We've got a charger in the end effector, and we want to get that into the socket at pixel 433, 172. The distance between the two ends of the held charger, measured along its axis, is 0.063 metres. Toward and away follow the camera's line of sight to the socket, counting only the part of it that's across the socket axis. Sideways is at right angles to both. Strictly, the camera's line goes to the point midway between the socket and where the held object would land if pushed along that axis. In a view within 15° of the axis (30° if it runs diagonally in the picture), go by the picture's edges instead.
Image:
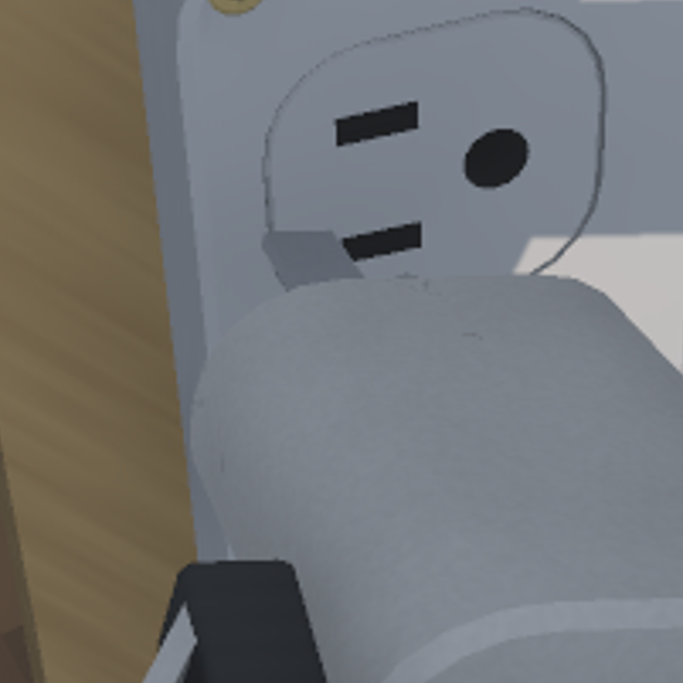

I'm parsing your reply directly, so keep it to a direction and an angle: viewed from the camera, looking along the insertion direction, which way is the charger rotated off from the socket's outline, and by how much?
clockwise 12.2°
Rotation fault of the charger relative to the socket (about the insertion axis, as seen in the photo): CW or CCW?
CW
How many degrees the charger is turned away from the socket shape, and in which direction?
12.2° clockwise
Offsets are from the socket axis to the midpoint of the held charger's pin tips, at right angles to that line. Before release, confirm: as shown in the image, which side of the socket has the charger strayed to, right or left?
Left
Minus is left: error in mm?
-13.4 mm
